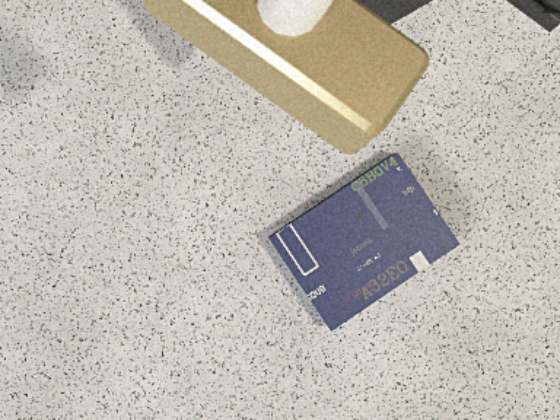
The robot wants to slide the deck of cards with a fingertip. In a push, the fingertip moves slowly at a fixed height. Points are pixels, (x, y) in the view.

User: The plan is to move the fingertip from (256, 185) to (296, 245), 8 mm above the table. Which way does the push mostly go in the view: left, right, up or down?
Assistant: down

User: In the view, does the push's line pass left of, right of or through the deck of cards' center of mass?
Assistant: Left of it

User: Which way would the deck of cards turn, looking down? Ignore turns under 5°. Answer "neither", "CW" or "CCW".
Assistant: CCW
